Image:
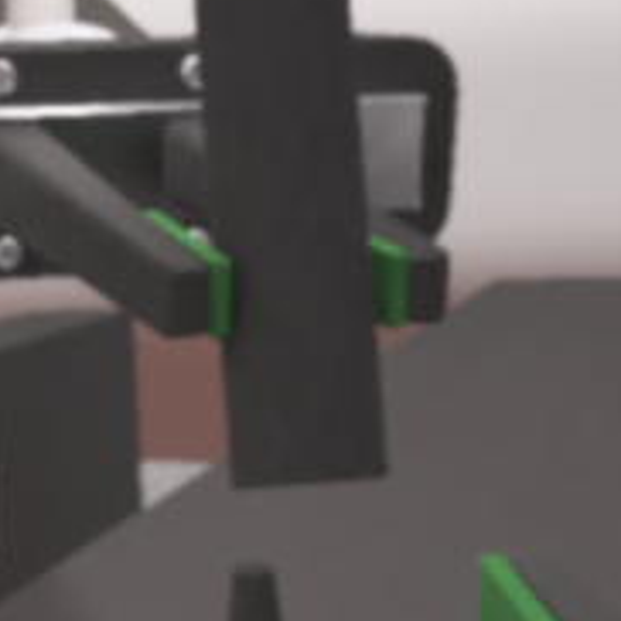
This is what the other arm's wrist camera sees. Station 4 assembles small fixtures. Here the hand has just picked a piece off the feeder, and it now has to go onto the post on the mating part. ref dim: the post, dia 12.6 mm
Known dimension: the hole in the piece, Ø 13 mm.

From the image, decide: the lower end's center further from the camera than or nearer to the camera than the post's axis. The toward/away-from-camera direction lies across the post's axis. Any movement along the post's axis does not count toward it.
further
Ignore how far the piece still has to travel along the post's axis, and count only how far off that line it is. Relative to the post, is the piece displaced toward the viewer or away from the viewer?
Away from the viewer
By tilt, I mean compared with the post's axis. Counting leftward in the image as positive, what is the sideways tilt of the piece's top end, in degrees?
3°
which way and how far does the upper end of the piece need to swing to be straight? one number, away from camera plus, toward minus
-13°
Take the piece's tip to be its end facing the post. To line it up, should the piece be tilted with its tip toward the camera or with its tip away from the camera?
Tilt it 13° with its tip away from the camera.
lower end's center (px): (309, 484)
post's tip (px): (253, 568)
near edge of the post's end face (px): (253, 574)
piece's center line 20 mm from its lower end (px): (293, 284)
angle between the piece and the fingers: 70°
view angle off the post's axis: 73°
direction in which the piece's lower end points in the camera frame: [0.08, 1.00, 0.00]
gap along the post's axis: 5.2 mm
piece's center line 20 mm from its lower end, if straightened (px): (305, 282)
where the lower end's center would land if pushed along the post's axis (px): (310, 534)
